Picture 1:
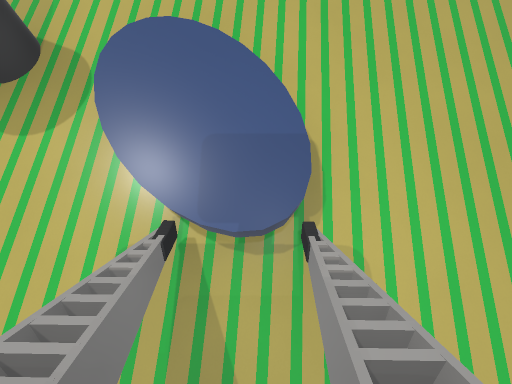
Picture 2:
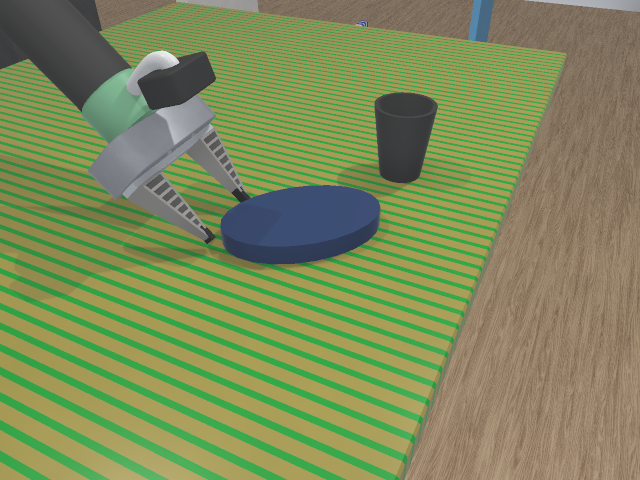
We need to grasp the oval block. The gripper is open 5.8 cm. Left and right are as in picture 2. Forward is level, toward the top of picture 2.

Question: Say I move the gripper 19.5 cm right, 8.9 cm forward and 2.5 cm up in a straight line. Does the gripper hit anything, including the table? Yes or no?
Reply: Yes
